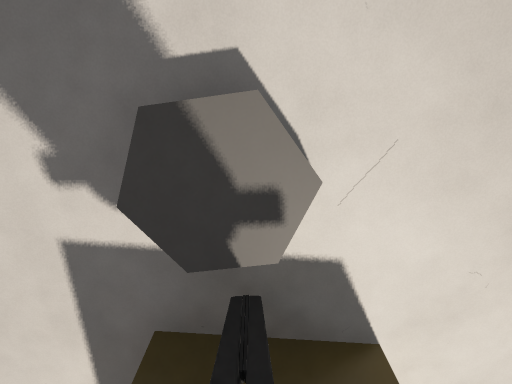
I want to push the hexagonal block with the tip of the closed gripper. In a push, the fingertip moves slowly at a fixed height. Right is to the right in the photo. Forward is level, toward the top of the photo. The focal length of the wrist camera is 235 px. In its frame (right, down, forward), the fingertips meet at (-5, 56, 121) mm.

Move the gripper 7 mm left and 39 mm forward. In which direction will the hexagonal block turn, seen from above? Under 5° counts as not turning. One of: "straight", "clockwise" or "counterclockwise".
straight
